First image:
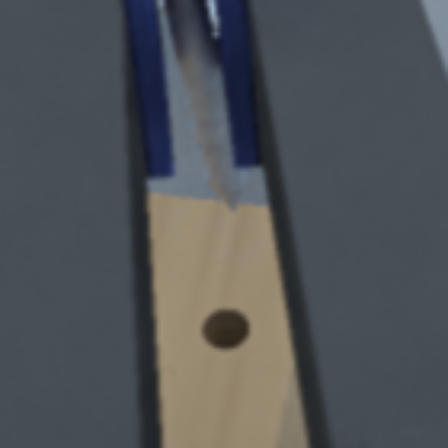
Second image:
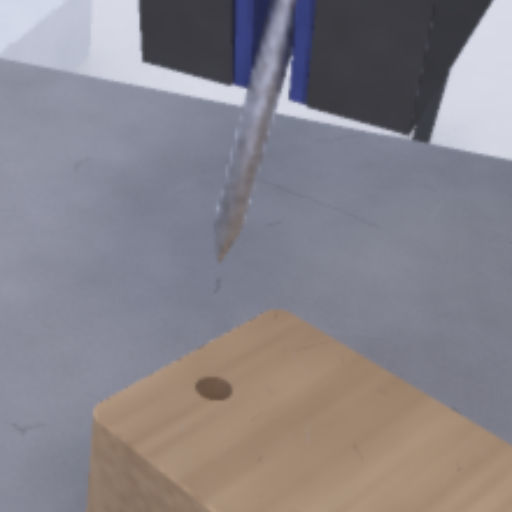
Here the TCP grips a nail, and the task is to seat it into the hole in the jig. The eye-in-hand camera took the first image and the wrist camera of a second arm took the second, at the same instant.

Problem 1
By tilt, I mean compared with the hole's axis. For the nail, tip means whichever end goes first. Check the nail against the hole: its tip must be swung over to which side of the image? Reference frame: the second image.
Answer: Right

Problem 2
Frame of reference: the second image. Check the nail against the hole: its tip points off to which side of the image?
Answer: Left

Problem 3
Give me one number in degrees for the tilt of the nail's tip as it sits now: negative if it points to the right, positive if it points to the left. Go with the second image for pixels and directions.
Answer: +5.1°

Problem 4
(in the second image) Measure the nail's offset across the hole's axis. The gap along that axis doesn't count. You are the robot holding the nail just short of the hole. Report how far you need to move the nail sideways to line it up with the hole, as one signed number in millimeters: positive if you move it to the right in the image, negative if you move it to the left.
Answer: +2 mm

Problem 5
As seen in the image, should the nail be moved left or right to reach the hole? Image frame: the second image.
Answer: Right
